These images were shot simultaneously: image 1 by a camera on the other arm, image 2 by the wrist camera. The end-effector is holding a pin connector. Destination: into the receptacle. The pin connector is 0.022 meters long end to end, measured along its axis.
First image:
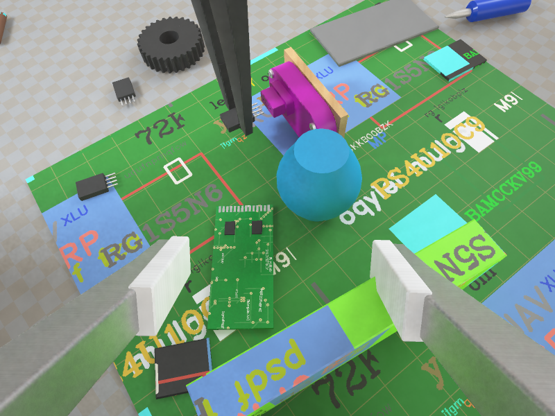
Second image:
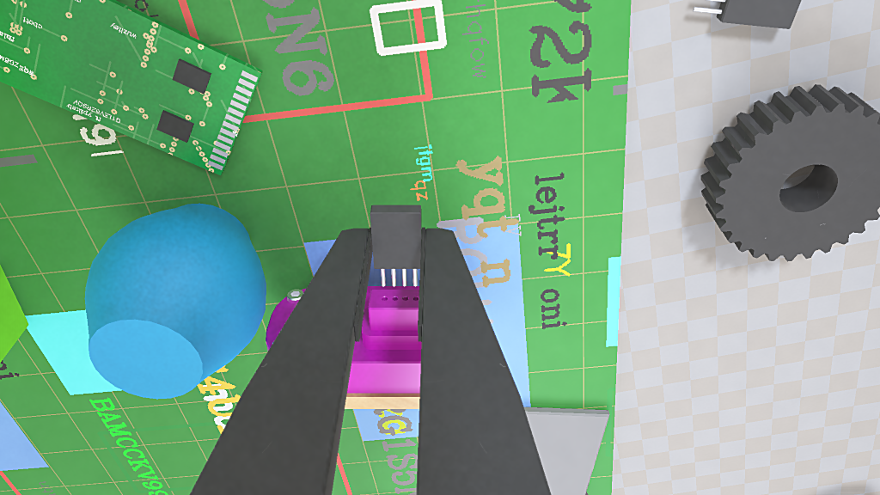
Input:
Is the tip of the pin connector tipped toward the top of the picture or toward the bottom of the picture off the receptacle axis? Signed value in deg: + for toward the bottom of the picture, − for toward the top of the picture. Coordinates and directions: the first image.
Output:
0
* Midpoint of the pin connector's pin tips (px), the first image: (260, 107)
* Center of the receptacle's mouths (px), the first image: (266, 104)
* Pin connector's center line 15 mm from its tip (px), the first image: (235, 118)
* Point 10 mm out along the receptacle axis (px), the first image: (250, 111)
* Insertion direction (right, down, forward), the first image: [0.88, -0.44, 0.20]
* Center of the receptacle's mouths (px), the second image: (400, 298)
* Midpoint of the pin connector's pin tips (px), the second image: (399, 285)
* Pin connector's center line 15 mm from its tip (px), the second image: (397, 233)
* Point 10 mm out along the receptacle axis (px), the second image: (398, 265)
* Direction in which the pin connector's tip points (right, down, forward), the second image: [0.00, 0.81, 0.58]
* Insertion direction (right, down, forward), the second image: [0.00, 0.82, 0.58]
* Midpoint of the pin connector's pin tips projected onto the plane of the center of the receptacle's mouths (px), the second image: (400, 298)
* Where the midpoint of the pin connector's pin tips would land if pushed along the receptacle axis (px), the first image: (267, 104)
